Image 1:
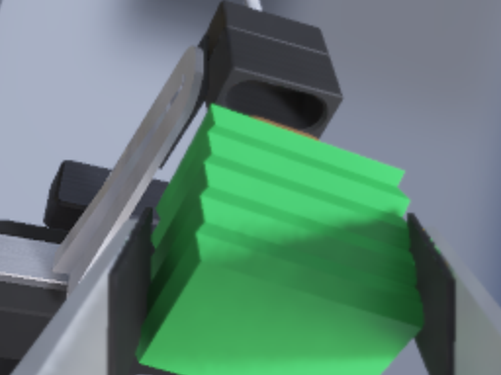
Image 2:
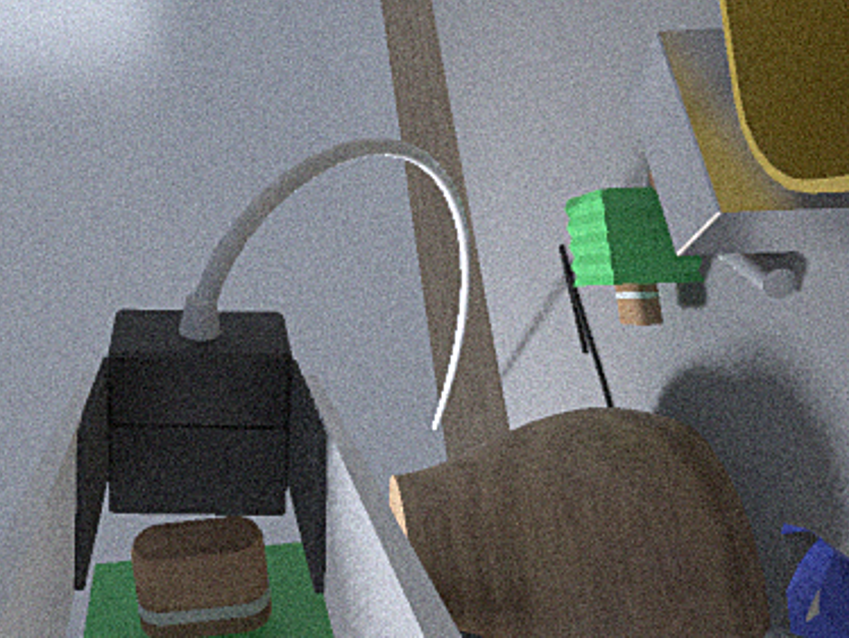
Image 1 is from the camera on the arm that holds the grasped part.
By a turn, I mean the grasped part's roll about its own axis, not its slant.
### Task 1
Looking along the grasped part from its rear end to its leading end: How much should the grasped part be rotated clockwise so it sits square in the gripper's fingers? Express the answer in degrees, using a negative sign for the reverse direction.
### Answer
-23.5
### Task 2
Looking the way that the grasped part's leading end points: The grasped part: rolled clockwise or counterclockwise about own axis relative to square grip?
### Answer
Clockwise
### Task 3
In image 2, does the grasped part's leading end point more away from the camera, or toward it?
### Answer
Toward
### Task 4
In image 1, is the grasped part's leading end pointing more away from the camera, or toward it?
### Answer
Away
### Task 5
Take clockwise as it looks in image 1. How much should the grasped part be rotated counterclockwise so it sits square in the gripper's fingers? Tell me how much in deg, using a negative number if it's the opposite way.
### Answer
23.5
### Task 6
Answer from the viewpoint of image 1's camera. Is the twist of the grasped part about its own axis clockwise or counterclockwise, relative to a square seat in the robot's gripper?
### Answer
Clockwise
